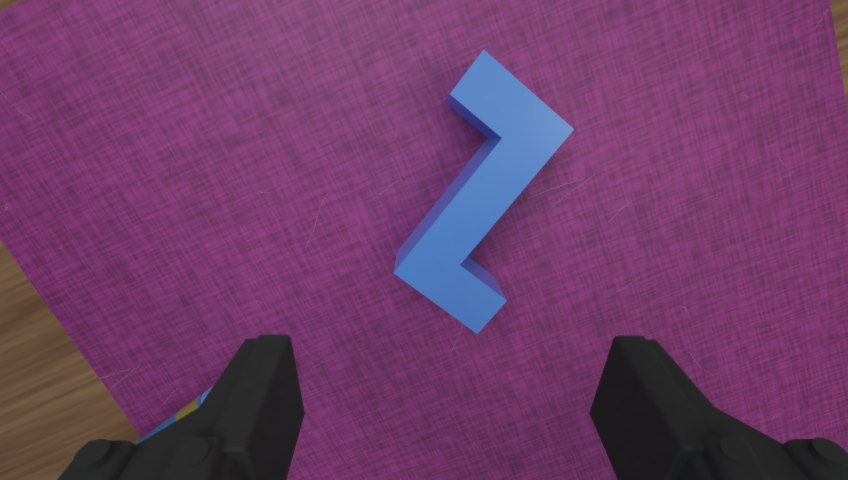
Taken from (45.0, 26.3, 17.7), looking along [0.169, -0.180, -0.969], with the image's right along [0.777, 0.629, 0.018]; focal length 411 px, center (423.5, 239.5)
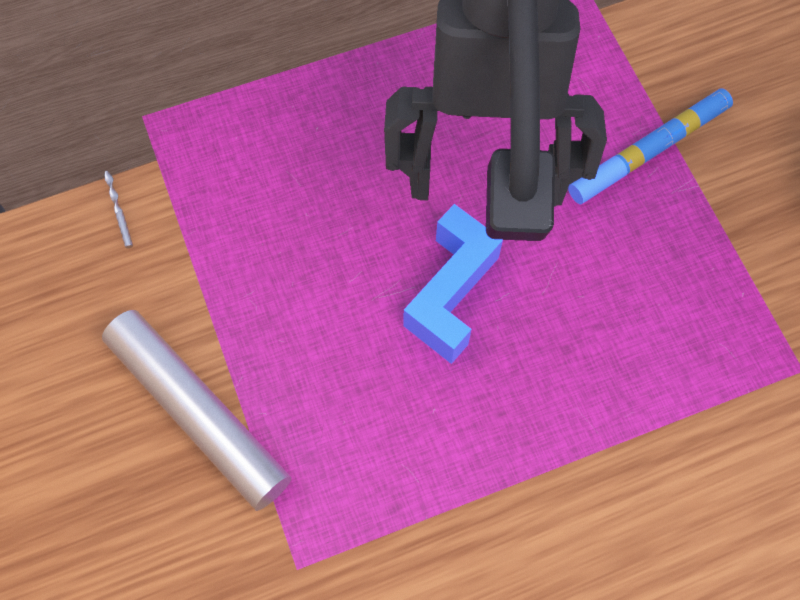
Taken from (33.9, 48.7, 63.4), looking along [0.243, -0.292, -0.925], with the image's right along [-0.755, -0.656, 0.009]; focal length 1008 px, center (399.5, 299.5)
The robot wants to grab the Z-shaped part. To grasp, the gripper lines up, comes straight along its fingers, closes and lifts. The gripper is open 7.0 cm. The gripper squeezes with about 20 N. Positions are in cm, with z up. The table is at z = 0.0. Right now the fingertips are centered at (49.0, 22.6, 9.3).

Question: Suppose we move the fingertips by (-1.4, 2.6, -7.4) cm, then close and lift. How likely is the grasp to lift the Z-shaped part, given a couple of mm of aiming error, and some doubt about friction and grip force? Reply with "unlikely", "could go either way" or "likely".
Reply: likely
